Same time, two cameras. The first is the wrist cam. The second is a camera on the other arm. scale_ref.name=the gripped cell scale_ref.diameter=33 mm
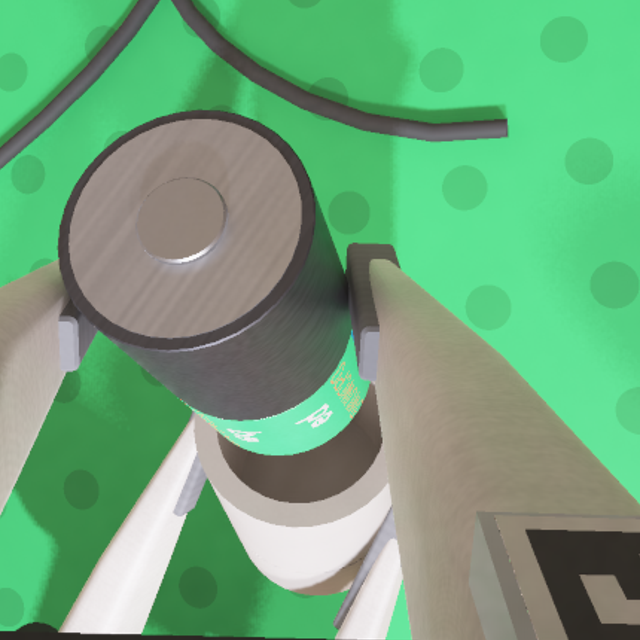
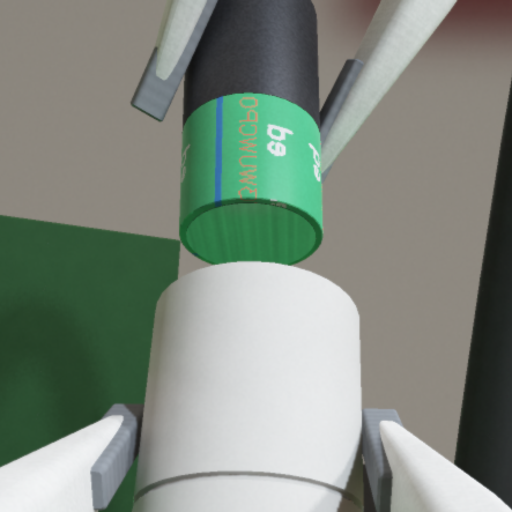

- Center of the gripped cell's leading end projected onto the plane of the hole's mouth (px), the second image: (246, 324)

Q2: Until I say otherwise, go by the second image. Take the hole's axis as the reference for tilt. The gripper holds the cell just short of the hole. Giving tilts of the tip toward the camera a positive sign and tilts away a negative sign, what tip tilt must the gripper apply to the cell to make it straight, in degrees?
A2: +9°

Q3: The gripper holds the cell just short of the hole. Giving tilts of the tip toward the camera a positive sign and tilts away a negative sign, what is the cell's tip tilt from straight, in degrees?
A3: -9°

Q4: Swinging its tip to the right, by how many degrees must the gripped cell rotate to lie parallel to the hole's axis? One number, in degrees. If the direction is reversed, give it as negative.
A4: -2

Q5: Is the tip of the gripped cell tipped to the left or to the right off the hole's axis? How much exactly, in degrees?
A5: Right, 2°
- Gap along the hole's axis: 23 mm

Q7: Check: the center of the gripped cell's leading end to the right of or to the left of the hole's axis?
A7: Left

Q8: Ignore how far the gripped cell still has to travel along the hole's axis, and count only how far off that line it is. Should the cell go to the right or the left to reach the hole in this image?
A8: The right
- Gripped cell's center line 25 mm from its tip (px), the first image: (251, 319)
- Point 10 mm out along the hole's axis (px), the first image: (297, 400)
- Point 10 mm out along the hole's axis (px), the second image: (259, 285)

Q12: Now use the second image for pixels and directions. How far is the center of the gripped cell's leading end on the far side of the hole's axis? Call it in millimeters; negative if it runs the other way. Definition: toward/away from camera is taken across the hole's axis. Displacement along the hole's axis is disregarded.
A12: +1
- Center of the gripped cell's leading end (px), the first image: (282, 365)
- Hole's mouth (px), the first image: (300, 418)
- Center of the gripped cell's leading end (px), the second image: (251, 239)
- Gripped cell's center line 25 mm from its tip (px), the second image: (251, 145)
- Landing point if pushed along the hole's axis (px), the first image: (292, 410)
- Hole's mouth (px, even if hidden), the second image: (257, 323)

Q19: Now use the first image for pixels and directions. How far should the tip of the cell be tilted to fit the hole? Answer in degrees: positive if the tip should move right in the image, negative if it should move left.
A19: -8°

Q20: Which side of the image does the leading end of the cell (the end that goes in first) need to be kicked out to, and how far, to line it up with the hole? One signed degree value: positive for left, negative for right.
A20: 8°

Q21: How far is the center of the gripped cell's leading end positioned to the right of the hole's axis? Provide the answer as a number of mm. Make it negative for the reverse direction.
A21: -1

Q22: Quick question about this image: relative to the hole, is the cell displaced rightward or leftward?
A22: It's displaced leftward.
